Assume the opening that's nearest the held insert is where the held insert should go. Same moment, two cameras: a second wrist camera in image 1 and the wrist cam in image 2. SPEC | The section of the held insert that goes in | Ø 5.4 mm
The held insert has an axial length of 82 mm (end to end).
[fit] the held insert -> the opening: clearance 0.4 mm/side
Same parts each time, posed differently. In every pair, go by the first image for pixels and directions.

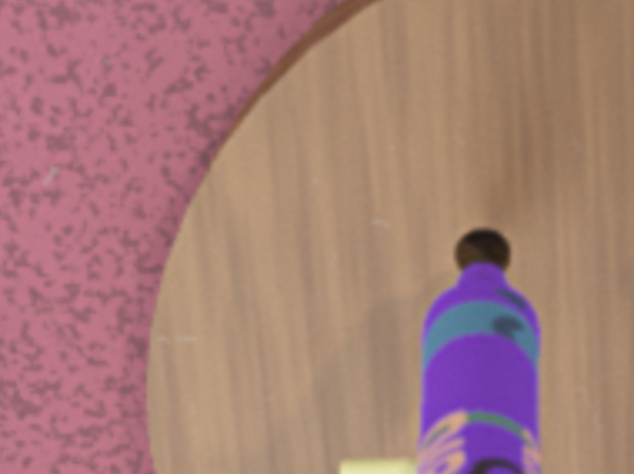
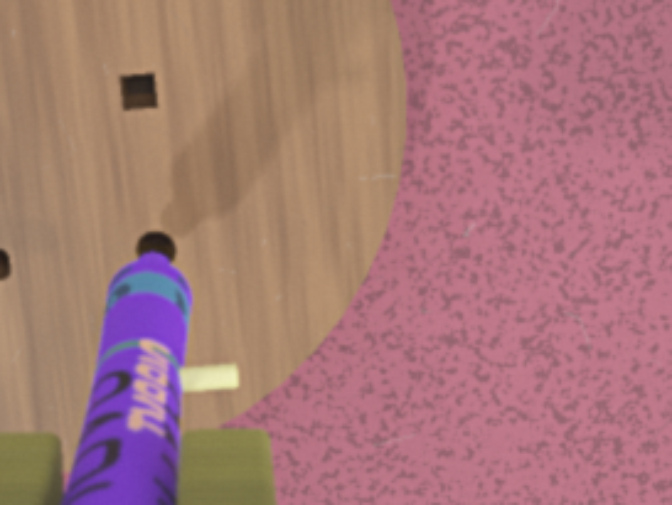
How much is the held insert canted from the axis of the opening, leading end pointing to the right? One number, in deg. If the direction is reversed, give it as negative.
0

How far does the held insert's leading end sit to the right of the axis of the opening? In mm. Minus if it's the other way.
0

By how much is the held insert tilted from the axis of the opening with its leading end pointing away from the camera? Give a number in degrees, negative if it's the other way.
0
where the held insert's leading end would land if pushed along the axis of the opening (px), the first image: [483, 254]
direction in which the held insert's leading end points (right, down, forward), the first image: [-0.02, -0.39, 0.92]
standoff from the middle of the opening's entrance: 10 mm

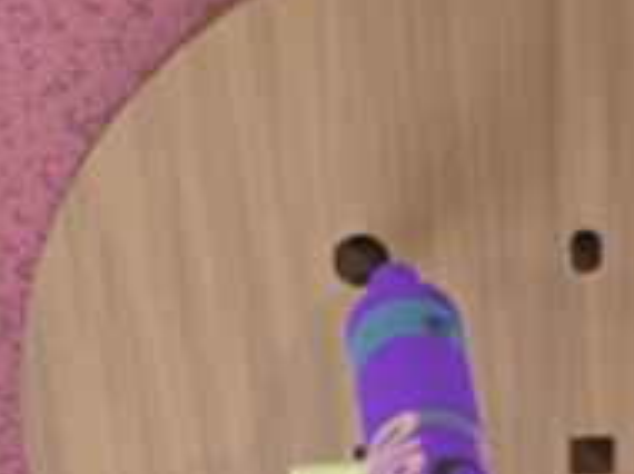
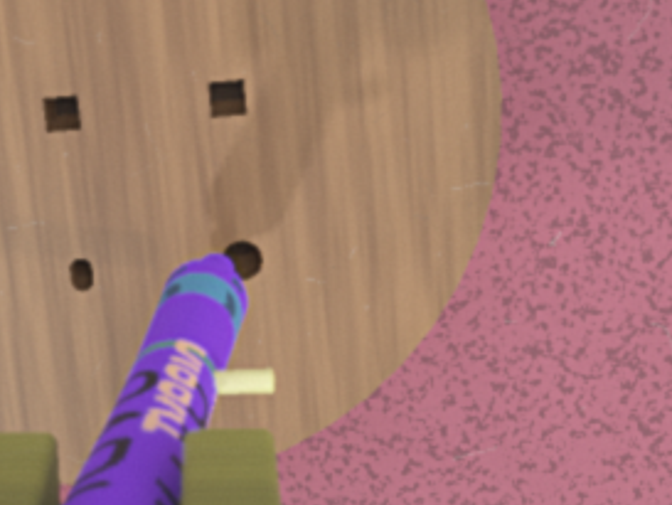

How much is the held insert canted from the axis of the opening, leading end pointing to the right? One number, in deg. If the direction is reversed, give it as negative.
-7

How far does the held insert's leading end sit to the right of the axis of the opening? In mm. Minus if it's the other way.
4
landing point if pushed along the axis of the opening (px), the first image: [398, 265]
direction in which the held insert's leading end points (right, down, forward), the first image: [-0.13, -0.39, 0.91]
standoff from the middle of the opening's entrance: 6 mm

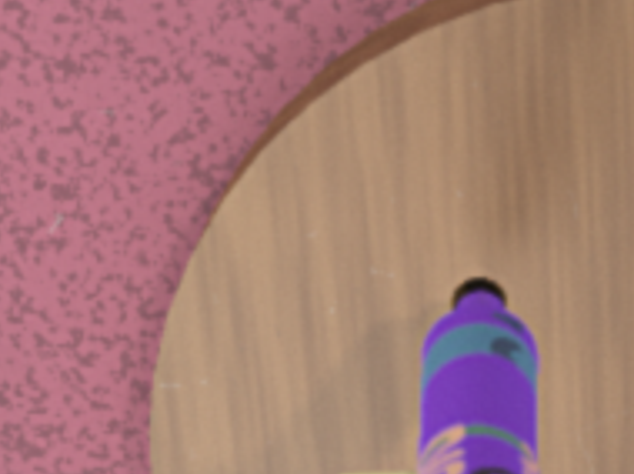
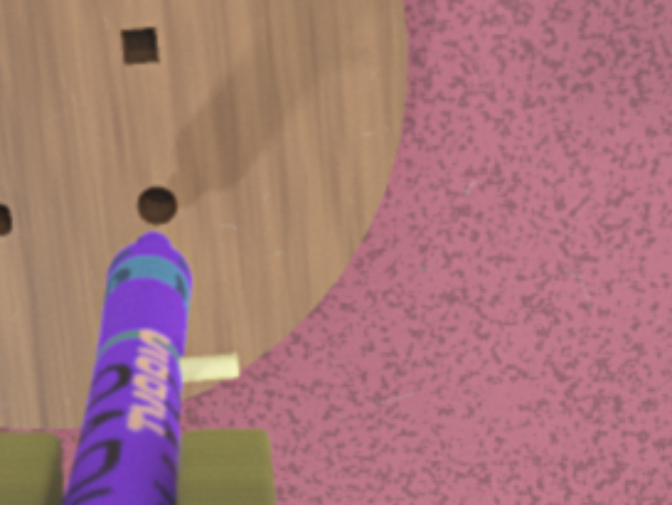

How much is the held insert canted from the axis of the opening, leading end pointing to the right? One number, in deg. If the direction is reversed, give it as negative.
0

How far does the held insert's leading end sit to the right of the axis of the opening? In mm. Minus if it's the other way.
0

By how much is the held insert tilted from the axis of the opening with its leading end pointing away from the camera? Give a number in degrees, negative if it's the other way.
2
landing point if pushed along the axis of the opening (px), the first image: [481, 277]
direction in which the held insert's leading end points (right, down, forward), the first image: [-0.02, -0.34, 0.94]
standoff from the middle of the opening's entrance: 12 mm

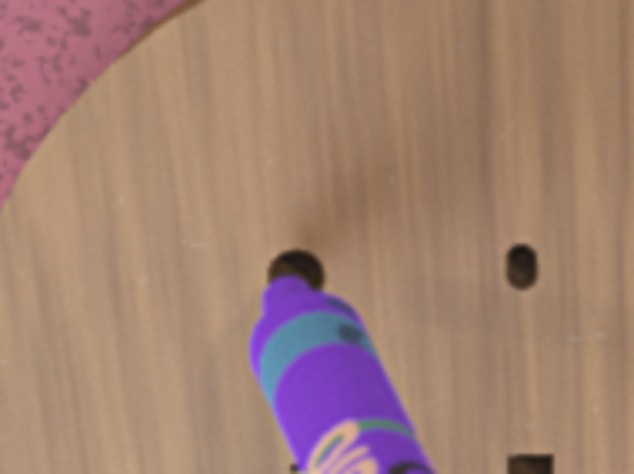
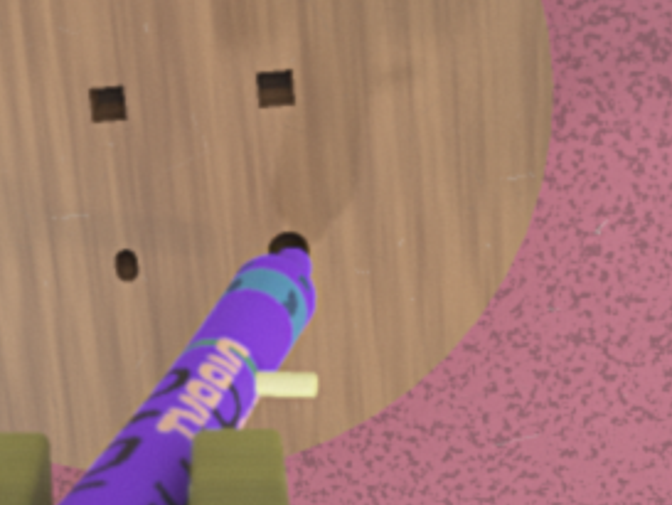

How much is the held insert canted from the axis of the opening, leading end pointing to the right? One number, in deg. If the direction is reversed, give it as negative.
-15

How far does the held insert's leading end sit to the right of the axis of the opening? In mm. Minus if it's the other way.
0
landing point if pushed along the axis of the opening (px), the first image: [294, 279]
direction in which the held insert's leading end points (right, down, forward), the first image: [-0.28, -0.37, 0.89]
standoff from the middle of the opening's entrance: 7 mm

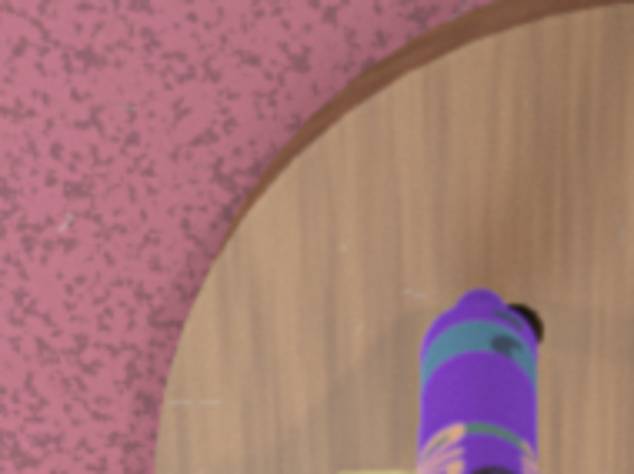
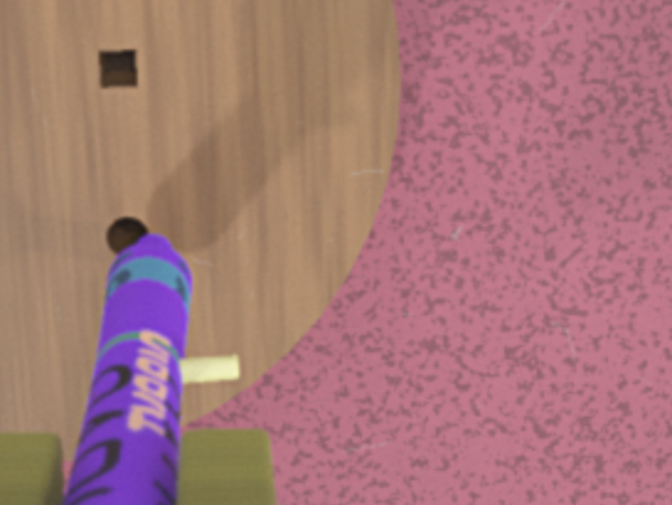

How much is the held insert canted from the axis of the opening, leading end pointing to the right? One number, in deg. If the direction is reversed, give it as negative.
0

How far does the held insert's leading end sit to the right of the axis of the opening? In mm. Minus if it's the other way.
-4

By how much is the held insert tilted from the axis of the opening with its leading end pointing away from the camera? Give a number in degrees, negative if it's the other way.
2
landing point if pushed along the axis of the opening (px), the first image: [480, 311]
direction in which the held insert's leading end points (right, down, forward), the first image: [-0.02, -0.35, 0.94]
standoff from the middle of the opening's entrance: 0 mm
